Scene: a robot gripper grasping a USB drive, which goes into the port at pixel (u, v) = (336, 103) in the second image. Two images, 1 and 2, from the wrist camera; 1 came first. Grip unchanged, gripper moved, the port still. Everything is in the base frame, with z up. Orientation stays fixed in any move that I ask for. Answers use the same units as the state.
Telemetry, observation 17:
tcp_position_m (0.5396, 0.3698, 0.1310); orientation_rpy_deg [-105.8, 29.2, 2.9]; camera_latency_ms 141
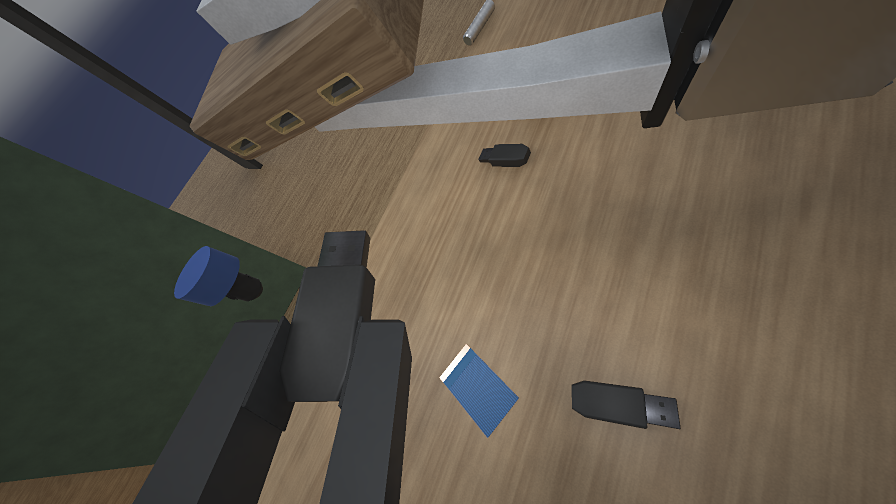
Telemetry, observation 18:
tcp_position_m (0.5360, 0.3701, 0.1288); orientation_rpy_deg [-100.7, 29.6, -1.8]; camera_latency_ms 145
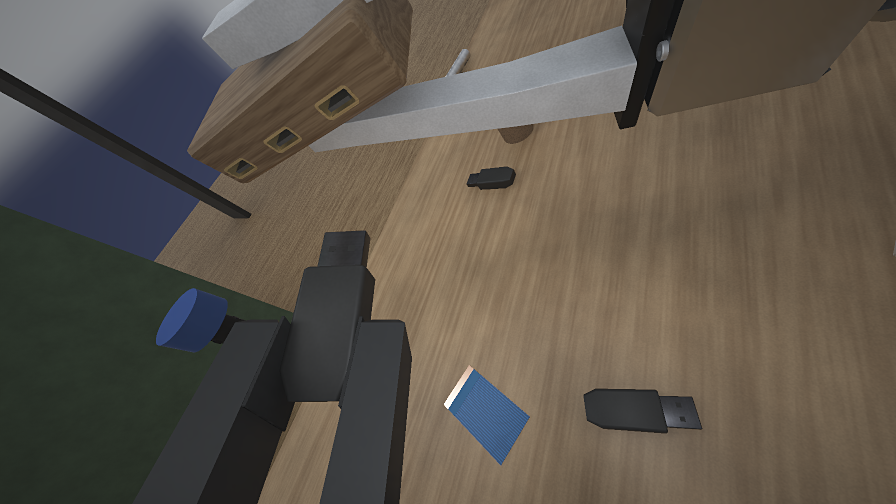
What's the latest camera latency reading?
145 ms
